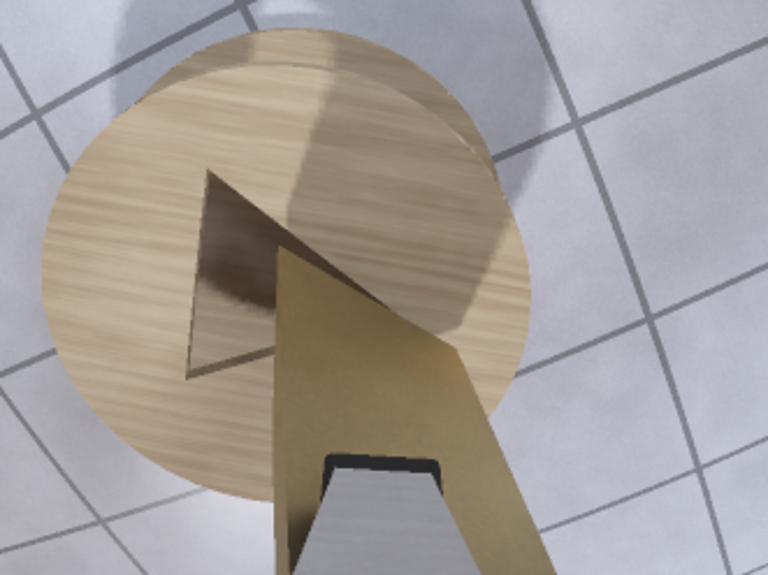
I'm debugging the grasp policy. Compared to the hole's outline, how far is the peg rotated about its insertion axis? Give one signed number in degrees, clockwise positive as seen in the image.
-6.0°

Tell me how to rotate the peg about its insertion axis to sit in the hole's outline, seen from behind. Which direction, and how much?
Clockwise, 6.0 degrees

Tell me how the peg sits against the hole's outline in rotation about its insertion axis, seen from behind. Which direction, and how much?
Counterclockwise, 6.0 degrees

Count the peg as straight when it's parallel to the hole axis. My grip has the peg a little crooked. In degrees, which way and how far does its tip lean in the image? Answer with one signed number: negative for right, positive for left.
6.2°

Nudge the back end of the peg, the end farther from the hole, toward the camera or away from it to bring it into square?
Away from it

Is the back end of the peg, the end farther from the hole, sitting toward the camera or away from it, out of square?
Toward the camera

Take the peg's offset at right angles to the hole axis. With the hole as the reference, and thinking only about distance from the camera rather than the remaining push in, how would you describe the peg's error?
Further from the camera than the target

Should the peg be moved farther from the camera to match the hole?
No

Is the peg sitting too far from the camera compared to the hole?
Yes

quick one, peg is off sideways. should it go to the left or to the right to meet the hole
to the left

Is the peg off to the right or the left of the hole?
It's off to the right.
